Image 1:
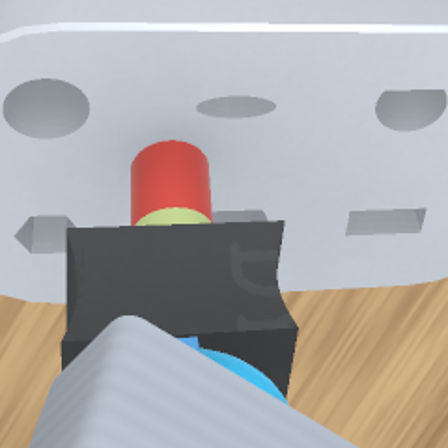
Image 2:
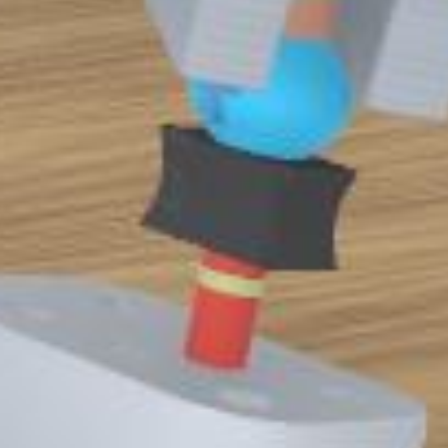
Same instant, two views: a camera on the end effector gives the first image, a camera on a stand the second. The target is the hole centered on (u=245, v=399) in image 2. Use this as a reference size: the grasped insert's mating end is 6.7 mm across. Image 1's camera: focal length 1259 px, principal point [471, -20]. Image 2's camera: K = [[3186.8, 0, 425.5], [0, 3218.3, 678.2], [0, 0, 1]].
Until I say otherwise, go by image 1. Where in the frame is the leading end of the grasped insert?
[169, 165]
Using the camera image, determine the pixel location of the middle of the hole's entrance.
[46, 109]
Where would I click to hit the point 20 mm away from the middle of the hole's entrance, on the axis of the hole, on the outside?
[34, 306]
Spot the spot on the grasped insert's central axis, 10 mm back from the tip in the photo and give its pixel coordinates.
[173, 256]
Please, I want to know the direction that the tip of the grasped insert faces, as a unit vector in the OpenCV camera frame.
[-0.21, -0.63, 0.75]
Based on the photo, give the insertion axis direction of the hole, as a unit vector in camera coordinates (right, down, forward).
[-0.21, -0.62, 0.76]
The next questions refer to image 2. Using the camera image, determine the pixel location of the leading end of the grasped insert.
[214, 362]
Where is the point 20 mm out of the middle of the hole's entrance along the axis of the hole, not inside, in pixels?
[286, 200]
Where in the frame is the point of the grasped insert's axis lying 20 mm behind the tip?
[254, 168]
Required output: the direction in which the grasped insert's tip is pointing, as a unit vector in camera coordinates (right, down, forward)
[-0.22, 0.94, 0.27]
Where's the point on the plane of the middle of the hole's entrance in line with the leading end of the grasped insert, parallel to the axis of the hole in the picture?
[213, 367]
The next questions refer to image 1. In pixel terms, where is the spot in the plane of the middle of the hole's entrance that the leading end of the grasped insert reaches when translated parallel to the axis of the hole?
[169, 160]
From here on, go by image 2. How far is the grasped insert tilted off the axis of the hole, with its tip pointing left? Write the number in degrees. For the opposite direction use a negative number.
0
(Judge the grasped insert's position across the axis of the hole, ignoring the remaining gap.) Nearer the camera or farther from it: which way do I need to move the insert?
Nearer the camera.
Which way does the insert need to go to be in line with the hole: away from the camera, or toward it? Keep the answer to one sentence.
It needs to go toward the camera.
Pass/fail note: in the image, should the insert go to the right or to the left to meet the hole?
To the right
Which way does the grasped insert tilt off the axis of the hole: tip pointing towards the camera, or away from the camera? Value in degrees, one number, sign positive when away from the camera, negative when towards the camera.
0
